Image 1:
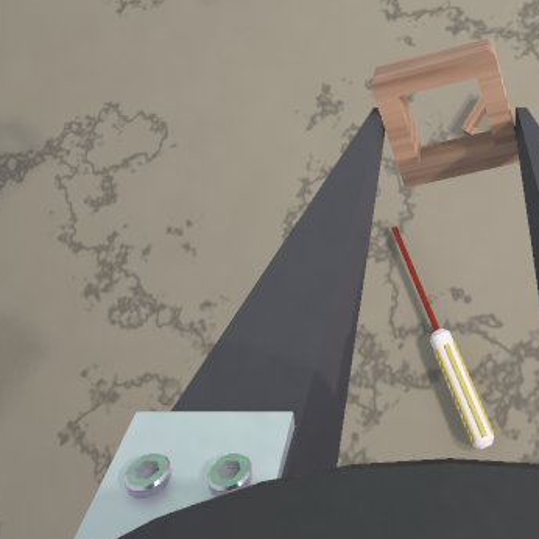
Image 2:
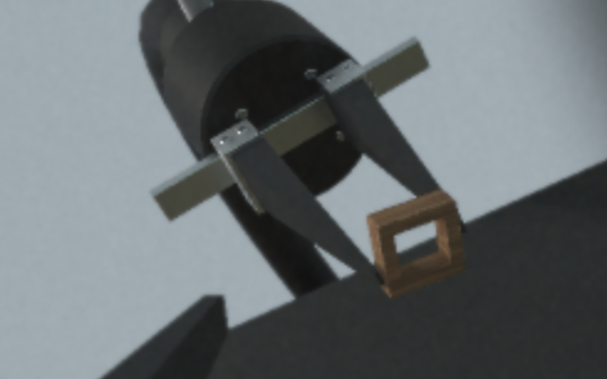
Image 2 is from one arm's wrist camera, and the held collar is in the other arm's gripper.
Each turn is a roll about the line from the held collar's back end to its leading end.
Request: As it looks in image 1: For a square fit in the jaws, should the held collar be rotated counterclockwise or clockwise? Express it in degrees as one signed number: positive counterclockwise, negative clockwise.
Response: -14.7
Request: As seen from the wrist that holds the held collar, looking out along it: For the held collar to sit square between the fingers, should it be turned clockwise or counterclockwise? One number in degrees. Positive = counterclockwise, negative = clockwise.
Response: -14.7
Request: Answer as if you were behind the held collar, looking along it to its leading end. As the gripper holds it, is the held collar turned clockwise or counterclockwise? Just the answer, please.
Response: Counterclockwise
